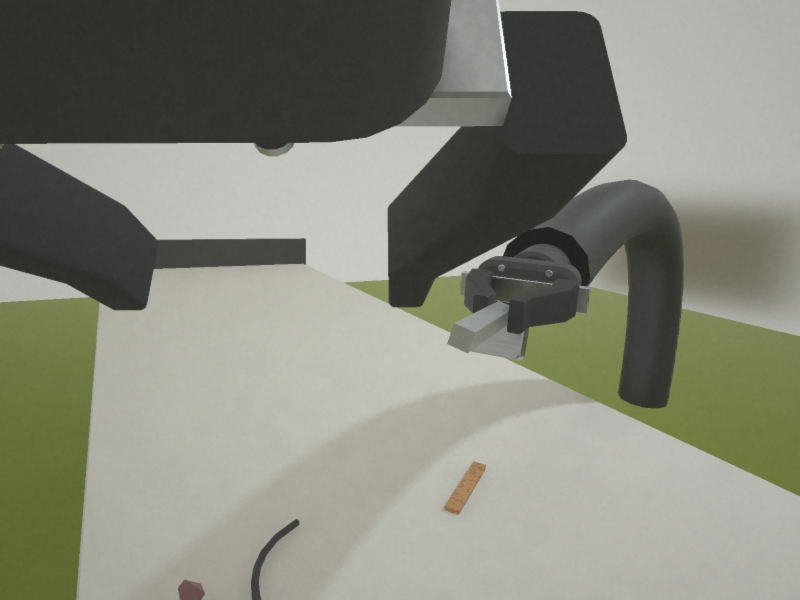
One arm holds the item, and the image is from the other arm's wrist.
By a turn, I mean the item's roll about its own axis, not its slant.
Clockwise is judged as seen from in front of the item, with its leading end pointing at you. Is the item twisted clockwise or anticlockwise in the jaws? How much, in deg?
clockwise, 14°

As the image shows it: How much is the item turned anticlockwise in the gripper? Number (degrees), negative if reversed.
-14
